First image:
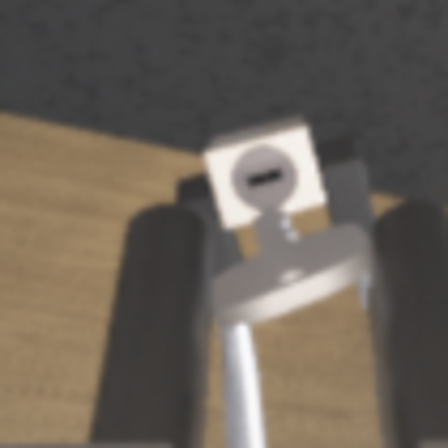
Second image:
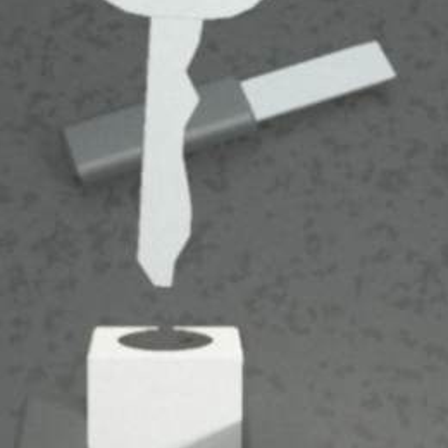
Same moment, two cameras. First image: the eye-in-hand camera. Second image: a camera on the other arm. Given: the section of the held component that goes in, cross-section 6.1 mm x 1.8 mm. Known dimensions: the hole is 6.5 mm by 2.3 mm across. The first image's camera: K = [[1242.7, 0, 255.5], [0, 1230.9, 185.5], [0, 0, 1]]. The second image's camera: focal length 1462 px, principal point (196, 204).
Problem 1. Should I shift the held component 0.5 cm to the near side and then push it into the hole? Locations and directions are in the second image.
No. That move goes the wrong way. Tilt the held component's back end 3° left and 4° to the far side, pivoting on its tip. Roll it 7° clockwise, as seen from its back end. Move the held component 0.5 cm to the far side. Then guide it straight in.

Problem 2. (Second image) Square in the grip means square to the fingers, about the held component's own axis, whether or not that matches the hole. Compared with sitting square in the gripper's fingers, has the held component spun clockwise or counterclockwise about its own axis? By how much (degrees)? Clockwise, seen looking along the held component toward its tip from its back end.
21° counterclockwise
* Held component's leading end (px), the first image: (269, 213)
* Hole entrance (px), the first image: (264, 178)
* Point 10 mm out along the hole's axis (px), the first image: (263, 184)
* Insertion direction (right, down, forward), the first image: [0.02, -0.12, 0.99]
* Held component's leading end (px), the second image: (162, 283)
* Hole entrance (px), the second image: (165, 340)
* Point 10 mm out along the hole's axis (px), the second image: (165, 260)
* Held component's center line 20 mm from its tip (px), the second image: (171, 117)
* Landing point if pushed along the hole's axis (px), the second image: (162, 350)
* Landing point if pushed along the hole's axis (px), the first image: (270, 206)
